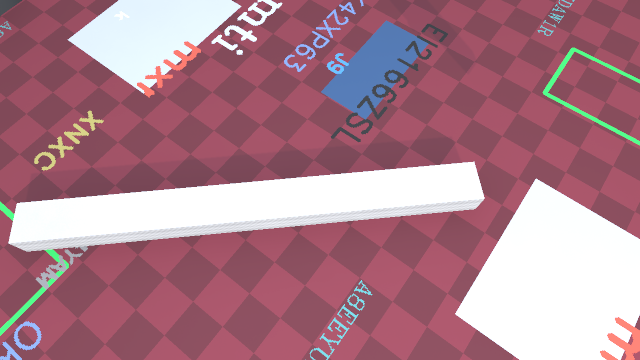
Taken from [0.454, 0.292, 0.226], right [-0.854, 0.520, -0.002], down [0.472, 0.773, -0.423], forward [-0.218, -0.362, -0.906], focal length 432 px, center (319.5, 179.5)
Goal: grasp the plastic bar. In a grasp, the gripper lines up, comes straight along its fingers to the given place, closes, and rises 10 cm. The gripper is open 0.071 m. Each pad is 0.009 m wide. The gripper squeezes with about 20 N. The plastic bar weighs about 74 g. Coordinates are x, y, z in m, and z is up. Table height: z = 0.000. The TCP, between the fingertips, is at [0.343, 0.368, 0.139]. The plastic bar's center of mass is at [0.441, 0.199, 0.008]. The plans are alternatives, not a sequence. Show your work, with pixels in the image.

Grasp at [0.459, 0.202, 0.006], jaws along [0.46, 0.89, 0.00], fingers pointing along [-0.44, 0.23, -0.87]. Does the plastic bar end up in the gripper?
Open fingertips: [227, 168] and [224, 295]
Their height above the table: 0.006 m
Way in: clear.
The fingers overlap it by 0.013 m from their tips.
Width at the pads: 0.022 m
Once gripped, the pads press on it about 5° from head-on.
Weight: about 74 g
Center of mass: [253, 206]
The pads can hold that.
Answer: Yes.

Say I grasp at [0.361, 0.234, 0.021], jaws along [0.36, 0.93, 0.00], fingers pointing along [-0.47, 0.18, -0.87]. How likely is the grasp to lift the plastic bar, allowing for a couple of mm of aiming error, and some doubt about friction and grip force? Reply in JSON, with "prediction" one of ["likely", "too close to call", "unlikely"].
Open fingertips: [397, 119] and [434, 239]
Their height above the table: 0.021 m
Way in: clear.
Between the pads: nothing. They close 0.004 m short of it.
Answer: {"prediction": "unlikely"}
